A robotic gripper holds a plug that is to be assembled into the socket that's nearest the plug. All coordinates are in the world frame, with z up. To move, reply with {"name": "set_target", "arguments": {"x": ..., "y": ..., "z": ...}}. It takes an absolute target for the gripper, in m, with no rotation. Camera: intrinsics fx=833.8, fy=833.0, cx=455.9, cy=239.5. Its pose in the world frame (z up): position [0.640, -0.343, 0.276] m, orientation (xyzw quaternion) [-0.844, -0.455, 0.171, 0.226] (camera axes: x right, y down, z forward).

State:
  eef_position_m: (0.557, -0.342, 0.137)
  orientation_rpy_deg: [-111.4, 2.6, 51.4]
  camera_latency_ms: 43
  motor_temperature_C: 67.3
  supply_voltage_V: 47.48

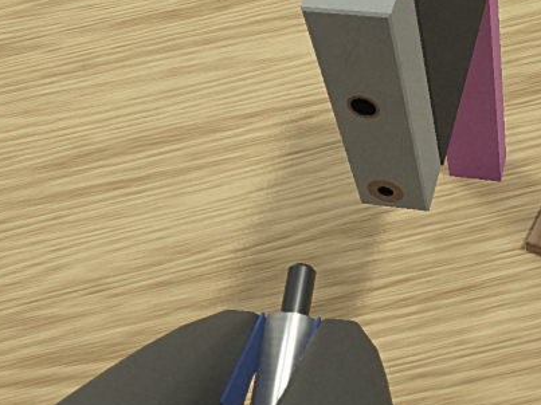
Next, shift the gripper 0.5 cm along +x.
{"name": "set_target", "arguments": {"x": 0.562, "y": -0.342, "z": 0.137}}

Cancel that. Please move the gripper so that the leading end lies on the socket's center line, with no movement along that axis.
{"name": "set_target", "arguments": {"x": 0.557, "y": -0.342, "z": 0.133}}
